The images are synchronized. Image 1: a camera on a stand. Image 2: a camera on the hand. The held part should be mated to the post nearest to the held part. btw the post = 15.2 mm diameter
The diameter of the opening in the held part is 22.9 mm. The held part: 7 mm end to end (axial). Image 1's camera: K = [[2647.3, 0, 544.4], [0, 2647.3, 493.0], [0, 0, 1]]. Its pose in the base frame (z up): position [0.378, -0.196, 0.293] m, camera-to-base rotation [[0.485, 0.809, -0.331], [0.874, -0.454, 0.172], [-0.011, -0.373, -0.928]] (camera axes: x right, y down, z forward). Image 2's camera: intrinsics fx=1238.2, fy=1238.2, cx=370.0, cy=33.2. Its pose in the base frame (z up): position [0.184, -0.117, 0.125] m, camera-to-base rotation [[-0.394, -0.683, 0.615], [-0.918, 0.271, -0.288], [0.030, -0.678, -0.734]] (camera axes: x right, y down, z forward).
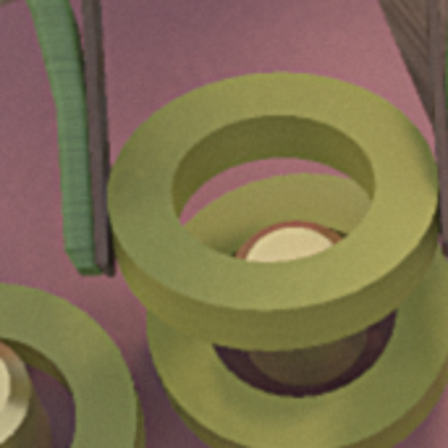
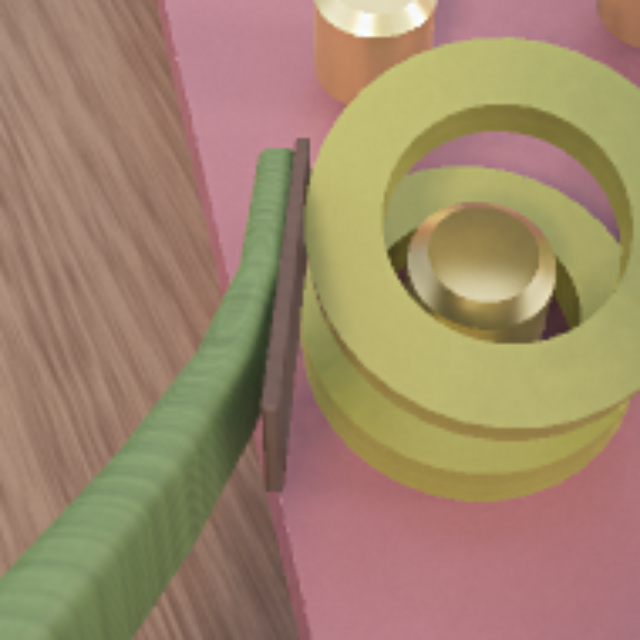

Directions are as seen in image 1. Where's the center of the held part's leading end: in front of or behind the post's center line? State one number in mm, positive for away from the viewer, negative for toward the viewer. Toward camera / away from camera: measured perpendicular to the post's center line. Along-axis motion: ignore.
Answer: 2.6
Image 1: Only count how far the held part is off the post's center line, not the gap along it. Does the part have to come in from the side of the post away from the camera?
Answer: Yes
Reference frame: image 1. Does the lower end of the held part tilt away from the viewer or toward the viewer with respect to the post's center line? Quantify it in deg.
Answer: Toward, 15°
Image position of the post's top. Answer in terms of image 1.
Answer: (292, 271)
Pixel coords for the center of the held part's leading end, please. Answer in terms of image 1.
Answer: (277, 229)
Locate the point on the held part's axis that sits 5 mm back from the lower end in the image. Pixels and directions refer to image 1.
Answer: (274, 198)
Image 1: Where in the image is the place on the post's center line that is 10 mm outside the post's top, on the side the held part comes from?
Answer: (283, 230)
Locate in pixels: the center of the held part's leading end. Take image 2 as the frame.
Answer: (501, 241)
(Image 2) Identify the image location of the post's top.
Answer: (483, 252)
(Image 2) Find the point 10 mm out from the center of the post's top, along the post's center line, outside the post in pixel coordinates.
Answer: (494, 194)
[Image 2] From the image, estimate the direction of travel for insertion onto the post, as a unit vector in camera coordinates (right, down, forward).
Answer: [-0.03, 0.68, 0.73]
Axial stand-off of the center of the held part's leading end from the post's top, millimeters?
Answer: 5.8 mm
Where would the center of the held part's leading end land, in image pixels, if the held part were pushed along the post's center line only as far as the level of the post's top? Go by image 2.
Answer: (494, 273)
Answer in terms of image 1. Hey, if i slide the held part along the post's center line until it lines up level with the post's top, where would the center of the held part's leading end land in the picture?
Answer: (282, 252)
